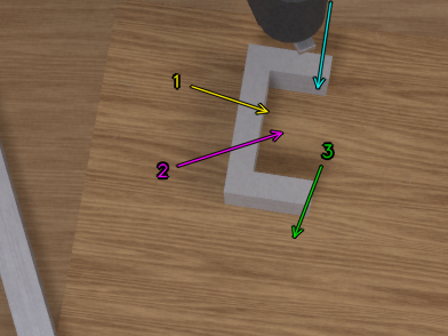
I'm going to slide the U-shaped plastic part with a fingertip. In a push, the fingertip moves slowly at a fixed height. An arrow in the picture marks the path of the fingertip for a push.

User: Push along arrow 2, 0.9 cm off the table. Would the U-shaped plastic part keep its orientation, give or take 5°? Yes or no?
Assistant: No
